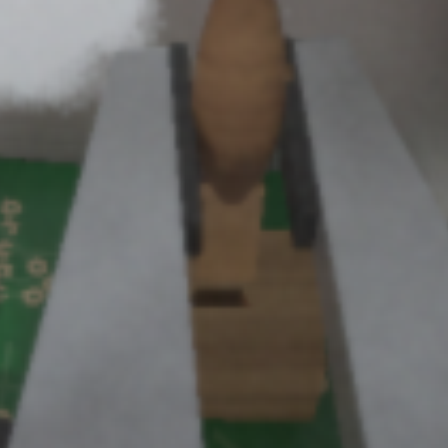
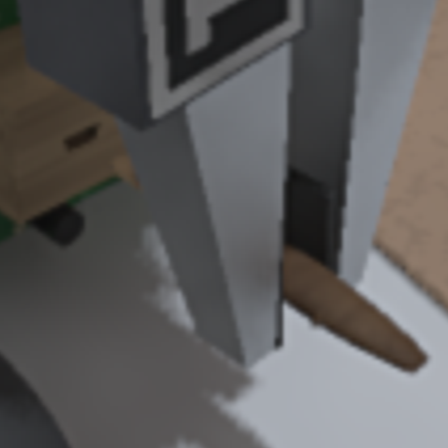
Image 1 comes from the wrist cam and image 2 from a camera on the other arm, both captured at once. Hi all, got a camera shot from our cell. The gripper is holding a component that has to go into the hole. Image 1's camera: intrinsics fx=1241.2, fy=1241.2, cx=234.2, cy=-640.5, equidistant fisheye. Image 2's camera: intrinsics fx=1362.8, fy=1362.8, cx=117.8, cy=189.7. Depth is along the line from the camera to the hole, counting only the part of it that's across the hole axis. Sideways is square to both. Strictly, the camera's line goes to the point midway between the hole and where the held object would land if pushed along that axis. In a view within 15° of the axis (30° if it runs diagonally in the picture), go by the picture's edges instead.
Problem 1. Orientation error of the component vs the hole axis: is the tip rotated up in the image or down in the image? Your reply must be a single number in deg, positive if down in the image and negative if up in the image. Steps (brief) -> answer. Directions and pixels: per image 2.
Tip at (124, 159)
30 mm back along its center line: (354, 319)
If it were straight, that would be at (357, 309)
The difference has a component of 10.5 px down in the image
At about 11.48 px/mm, that's 10.5 / 11.48 = 0.9 mm
Its rear end leans asin(0.9 / 30) = 2° that way, so its tip points up in the image
Answer: -2
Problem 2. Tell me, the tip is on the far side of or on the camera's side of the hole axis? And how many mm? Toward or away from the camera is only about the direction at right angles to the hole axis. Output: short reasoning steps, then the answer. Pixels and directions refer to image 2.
Image 2: tip at (124, 159), hole at (81, 138)
Image 1: tip at (225, 274), hole at (218, 297)
Let g be the gap along the axis, d the offset away from image 2's camera, and s the offset downward in image 2
s ≈ -0.5 mm
In image 2 it looks 4.8 mm out along the axis: 0.78 g + 0.63 d = 4.8
In image 1 it looks 0.4 mm across the axis (right is positive): -0.72 d + 0.69 s = 0.4
Solving: g = 7.0 mm, d = -1.0 mm
Answer: 1.0 mm to the camera's side
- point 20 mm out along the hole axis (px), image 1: (224, 185)
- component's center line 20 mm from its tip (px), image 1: (235, 140)
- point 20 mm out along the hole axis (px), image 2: (219, 227)
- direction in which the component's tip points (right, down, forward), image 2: [-0.67, -0.48, 0.57]
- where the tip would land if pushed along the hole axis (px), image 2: (78, 130)
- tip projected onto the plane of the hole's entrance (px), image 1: (223, 309)
